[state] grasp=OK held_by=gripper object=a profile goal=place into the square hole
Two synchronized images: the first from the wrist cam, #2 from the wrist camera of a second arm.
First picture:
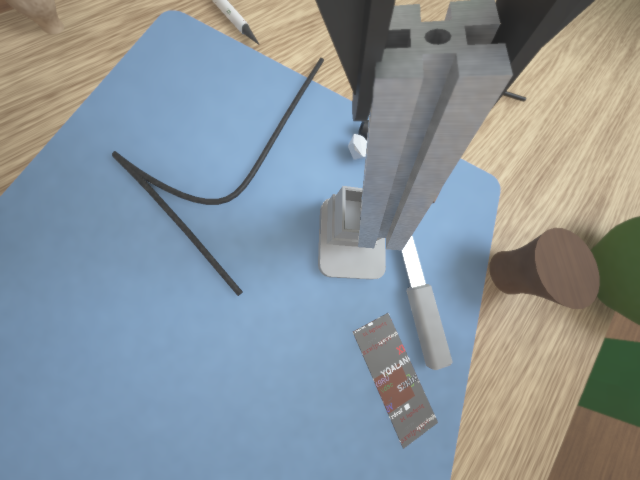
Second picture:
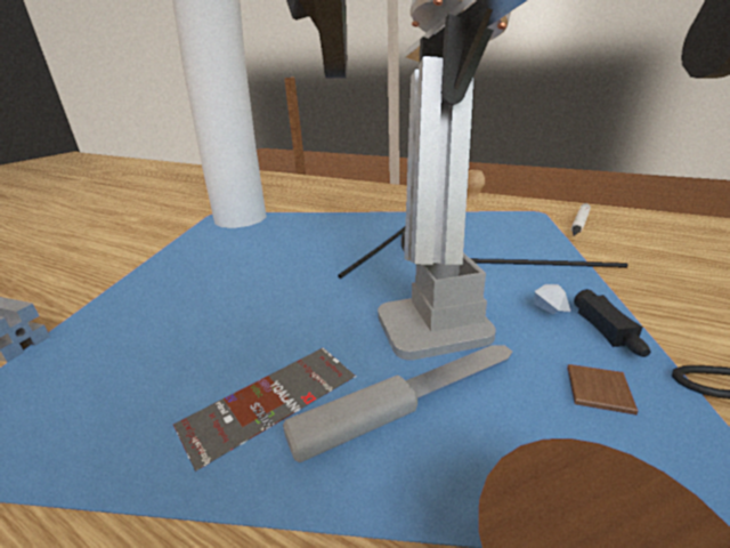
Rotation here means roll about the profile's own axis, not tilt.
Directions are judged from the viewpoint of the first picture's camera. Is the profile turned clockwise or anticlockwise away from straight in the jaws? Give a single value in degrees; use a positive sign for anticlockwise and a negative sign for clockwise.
-7
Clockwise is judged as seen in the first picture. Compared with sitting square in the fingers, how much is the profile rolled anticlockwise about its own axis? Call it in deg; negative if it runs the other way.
-7
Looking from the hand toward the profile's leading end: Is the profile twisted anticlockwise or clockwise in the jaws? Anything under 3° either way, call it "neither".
clockwise
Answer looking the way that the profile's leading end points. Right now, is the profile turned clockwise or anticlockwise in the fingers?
clockwise
